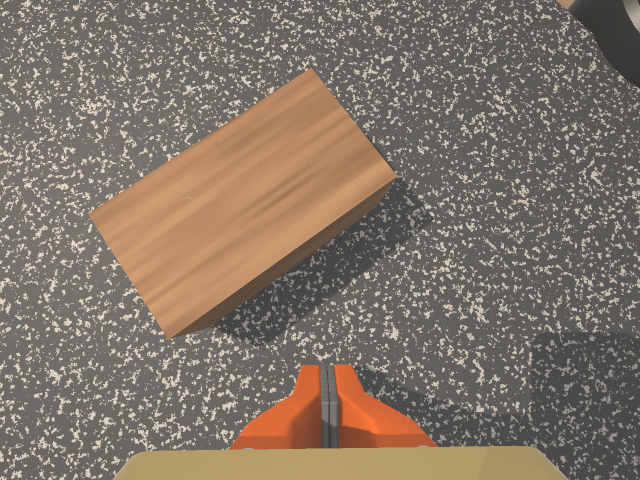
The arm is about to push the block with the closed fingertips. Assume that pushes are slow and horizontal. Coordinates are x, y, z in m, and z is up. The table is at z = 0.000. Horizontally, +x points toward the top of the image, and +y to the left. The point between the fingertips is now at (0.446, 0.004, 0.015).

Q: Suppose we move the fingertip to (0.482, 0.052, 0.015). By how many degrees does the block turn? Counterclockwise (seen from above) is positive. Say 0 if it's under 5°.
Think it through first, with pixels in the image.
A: The push goes from (327, 389) to (203, 288).
In the image, it goes mostly left.
The center of mass is at (255, 209). Projected to the push's height, it's at (257, 213).
The push's line passes below the center of mass.
Pushing left, below the center of mass, turns it clockwise.
Answer: -23
